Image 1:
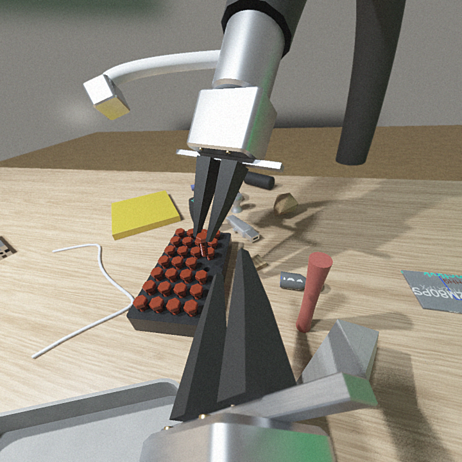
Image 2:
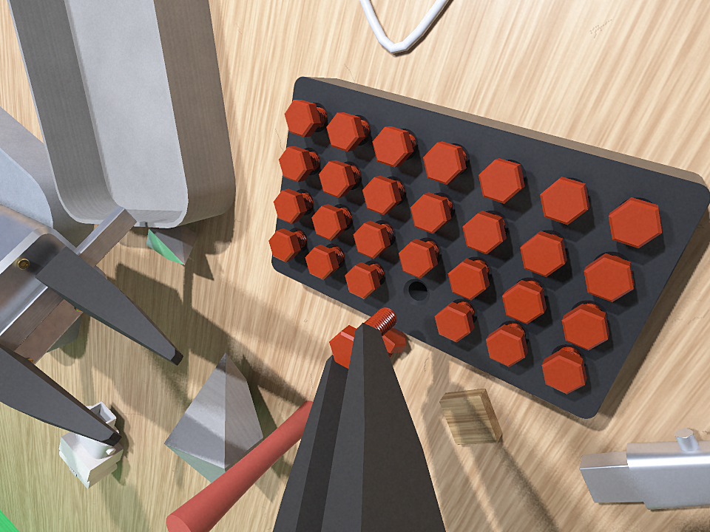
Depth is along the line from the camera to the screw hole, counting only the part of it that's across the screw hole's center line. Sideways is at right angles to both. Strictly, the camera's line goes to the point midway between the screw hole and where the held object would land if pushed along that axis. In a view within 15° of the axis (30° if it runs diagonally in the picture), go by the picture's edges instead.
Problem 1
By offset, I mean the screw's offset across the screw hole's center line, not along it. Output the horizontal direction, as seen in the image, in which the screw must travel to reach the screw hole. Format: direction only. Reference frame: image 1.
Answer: left
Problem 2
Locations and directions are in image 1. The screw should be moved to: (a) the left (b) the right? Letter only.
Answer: a
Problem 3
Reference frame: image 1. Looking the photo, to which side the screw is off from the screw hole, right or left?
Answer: Right
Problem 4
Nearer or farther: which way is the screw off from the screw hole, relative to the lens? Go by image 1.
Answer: Nearer
